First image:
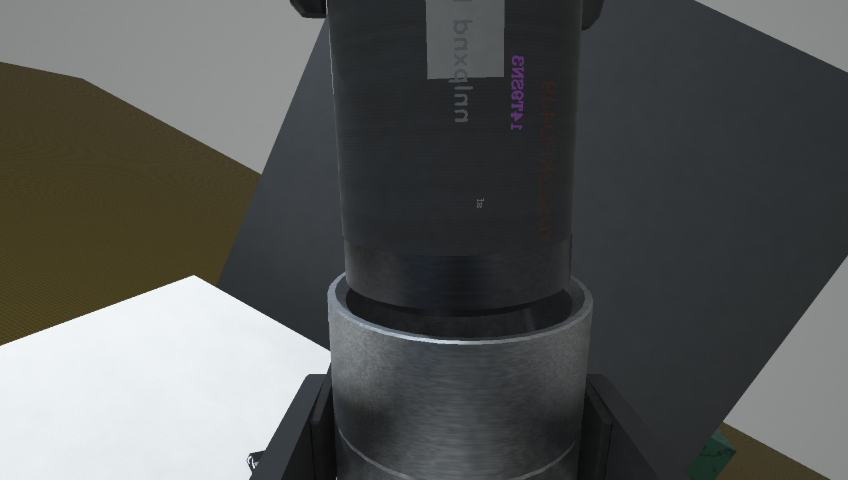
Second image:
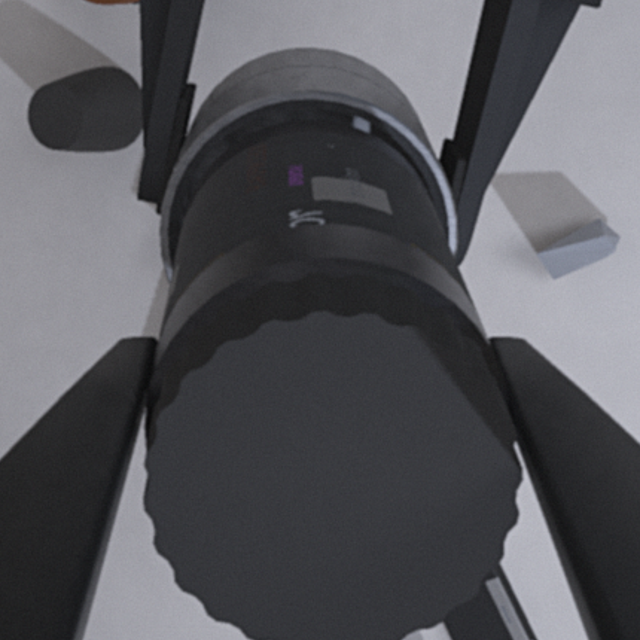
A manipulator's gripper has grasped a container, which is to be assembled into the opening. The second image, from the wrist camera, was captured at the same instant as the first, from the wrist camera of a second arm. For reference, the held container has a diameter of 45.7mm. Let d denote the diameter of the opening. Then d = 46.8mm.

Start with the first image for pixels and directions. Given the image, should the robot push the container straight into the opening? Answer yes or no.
Yes. It's lined up and straight, so slide it straight in.
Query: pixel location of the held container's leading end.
x=456, y=279
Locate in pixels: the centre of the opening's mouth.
x=457, y=283
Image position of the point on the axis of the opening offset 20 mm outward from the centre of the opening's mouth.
x=459, y=189
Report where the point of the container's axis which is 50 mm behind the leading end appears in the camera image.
x=452, y=23
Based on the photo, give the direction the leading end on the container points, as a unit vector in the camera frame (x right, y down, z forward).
[0.03, 0.98, 0.22]
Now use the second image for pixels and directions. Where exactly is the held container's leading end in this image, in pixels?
x=309, y=240
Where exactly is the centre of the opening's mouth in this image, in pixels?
x=308, y=237
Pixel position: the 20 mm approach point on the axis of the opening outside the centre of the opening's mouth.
x=309, y=273
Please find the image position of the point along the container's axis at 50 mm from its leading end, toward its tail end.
x=320, y=357
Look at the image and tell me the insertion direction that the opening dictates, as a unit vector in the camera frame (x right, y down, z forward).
[0.00, -0.21, 0.98]
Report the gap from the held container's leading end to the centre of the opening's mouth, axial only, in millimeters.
1 mm
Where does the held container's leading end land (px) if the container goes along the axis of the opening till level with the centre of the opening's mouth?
x=309, y=239
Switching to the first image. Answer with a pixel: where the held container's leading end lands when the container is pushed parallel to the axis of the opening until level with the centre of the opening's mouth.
x=456, y=283
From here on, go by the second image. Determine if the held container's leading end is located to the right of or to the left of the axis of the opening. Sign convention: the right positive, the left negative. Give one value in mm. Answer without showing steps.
0
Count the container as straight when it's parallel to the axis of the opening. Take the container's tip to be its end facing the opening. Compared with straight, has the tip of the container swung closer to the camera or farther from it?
closer
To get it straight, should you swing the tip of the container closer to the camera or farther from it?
farther
